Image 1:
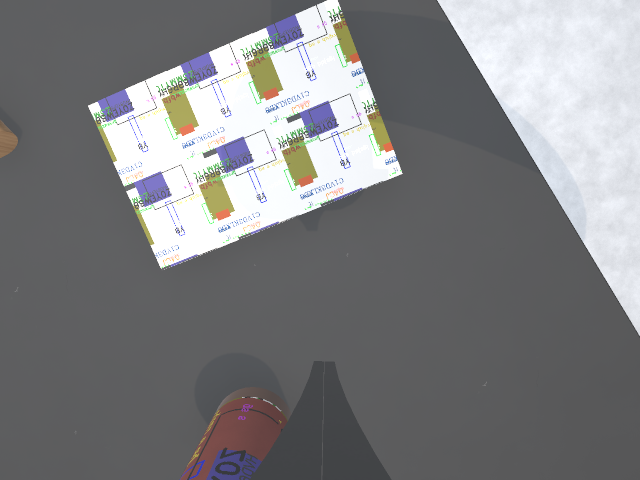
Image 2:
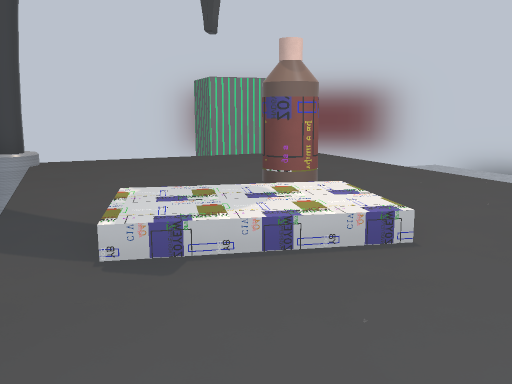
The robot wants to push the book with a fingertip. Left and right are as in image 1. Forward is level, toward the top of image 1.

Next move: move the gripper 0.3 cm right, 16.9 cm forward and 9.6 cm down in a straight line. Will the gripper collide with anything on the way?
No
